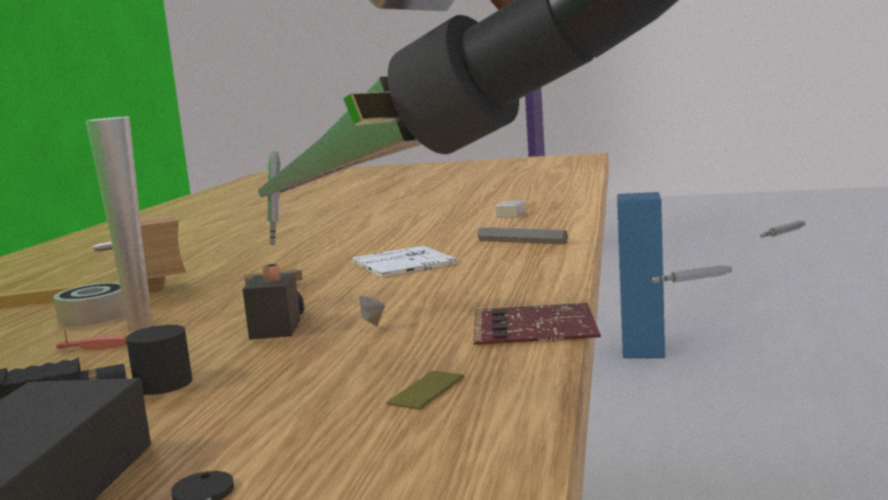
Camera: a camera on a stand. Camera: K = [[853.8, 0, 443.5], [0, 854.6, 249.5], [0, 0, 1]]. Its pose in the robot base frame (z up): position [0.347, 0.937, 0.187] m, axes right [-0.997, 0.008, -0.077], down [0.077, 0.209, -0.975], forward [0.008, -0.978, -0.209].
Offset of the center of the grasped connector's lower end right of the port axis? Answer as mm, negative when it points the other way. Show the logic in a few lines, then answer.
Tip at (272, 244), port at (270, 265)
Gap along the axis ≈ 11.6 mm
Pushed straight in, it lands at (274, 264)
Its miss has a component of 4.1 px right
Scale that way ≈ 1.75 px/mm
Offset = 4.1 / 1.75 = 2.3 mm
Final answer: +2.3
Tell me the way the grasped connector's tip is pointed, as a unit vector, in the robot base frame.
[0.14, 0.03, -0.99]
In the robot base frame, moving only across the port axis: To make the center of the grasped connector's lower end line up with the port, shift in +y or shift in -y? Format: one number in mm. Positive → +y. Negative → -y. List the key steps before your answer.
Move right ≈ -2.4 mm, along [-0.98, -0.21, 0.00]
Move away from the camera ≈ -2.4 mm, along [0.21, -0.98, 0.00]
y: -2.4 × -0.21 + -2.4 × -0.98 = 2.9 mm
Final answer: +2.9
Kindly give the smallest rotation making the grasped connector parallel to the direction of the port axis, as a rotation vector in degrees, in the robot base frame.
[-2, 8, 0]
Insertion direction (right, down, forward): [0.08, 0.97, 0.21]
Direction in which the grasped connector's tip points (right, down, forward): [-0.06, 0.98, 0.18]
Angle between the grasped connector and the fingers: 62 degrees
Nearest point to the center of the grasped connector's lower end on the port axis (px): (268, 245)
